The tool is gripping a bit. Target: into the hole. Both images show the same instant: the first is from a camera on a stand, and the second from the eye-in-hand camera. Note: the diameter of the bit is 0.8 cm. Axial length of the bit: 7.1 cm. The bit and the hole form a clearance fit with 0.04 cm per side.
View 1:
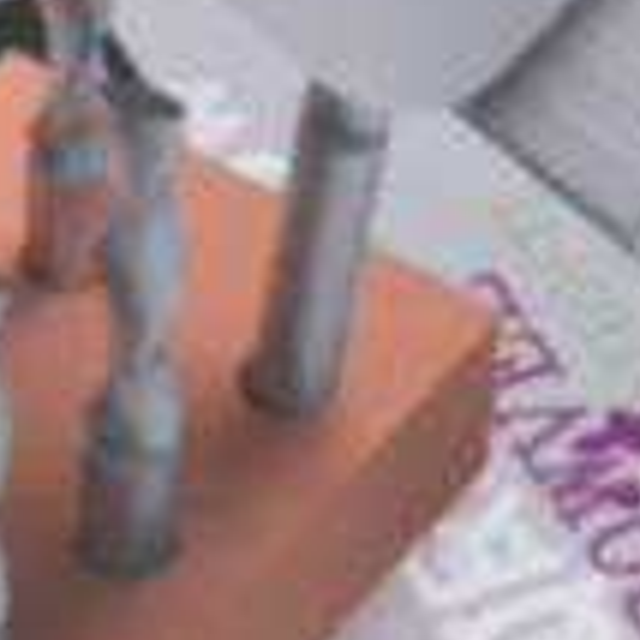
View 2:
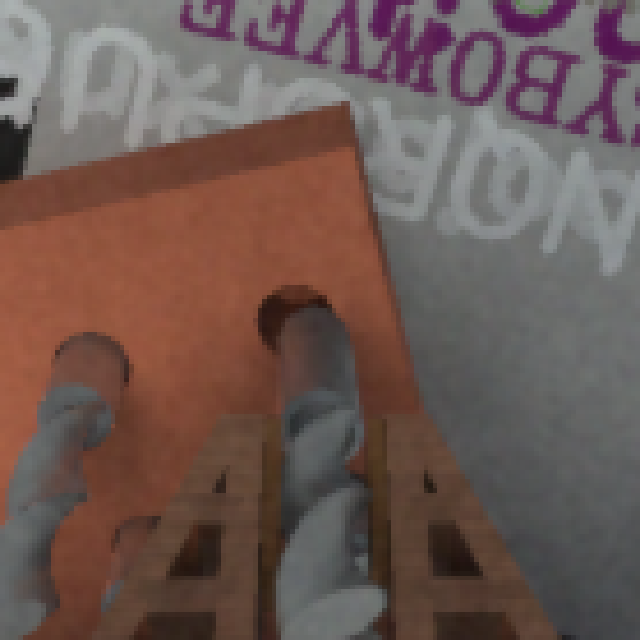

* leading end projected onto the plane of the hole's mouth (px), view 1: (289, 400)
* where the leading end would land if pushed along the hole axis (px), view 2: (314, 334)
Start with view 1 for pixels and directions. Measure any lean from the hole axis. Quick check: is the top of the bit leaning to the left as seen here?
No.
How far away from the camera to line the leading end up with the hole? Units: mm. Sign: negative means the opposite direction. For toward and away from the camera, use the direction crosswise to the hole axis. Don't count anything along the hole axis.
2.6
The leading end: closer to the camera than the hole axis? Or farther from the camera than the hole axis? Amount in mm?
closer, 2.6 mm
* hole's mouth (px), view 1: (286, 378)
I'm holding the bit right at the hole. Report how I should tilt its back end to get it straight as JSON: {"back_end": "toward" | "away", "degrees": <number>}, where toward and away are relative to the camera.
{"back_end": "toward", "degrees": 4}
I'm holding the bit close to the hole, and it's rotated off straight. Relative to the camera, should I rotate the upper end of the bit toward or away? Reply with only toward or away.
toward
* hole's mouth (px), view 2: (295, 321)
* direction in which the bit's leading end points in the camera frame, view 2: [-0.02, -0.27, 0.96]
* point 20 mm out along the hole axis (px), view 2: (292, 395)
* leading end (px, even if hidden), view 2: (314, 339)
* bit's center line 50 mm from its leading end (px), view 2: (325, 505)
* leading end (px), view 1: (290, 387)
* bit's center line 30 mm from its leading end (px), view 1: (342, 133)
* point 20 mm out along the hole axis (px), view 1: (296, 219)
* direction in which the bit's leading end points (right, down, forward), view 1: [-0.12, 0.74, 0.66]
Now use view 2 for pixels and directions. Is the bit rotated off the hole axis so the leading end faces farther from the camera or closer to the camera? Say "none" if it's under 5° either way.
farther
